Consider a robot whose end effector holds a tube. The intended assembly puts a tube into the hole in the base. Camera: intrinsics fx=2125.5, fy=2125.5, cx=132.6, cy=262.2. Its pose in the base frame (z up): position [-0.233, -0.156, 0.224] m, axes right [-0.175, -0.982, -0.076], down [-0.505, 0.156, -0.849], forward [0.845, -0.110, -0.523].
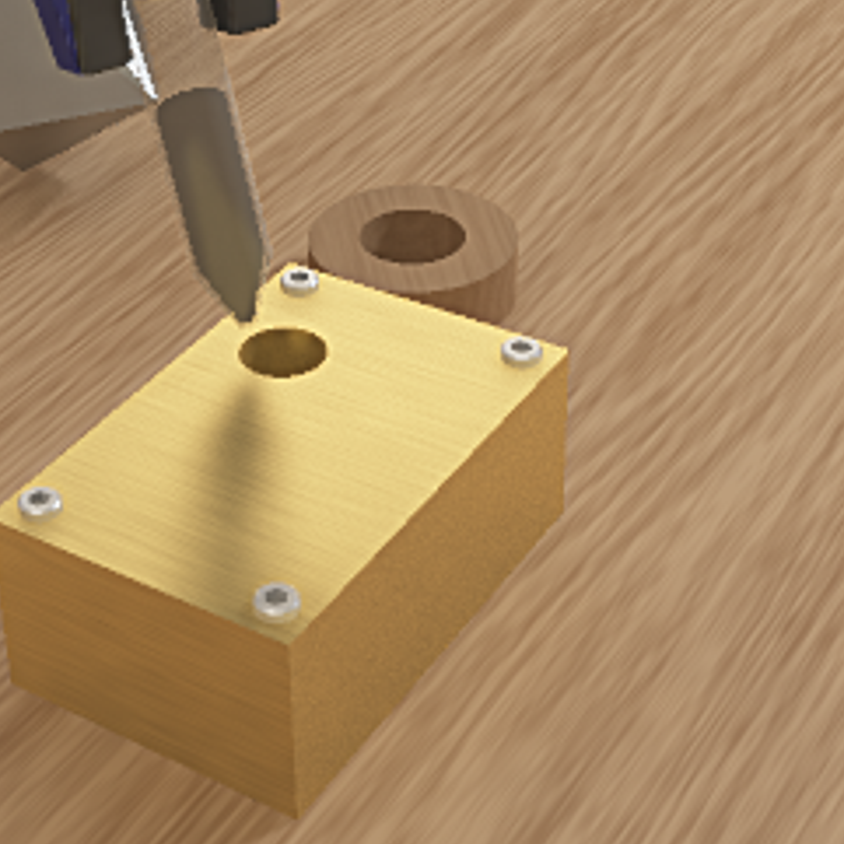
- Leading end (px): (246, 322)
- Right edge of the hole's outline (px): (328, 349)
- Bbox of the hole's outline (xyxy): [238, 327, 327, 377]
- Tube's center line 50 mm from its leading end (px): (174, 40)
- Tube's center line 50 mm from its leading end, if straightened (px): (230, 38)
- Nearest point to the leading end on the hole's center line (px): (281, 321)
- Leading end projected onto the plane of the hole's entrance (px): (248, 353)
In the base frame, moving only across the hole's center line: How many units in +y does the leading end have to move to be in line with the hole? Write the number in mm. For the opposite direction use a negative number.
-5.4
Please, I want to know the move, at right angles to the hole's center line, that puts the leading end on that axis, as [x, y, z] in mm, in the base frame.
[-1.1, -5.4, 0.0]
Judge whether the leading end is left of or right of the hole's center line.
Left
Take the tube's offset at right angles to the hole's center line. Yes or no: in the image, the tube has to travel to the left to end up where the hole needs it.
No
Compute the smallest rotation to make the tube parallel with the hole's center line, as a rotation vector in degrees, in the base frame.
[9, -4, 0]
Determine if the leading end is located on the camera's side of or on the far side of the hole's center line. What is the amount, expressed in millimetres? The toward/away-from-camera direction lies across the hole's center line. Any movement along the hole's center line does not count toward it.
0.0 mm
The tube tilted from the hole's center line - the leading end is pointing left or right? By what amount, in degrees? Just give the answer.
Right, 10 degrees
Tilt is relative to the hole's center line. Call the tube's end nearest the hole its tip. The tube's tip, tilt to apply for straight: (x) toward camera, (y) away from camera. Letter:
y
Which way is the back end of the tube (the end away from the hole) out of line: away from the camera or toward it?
Away from the camera
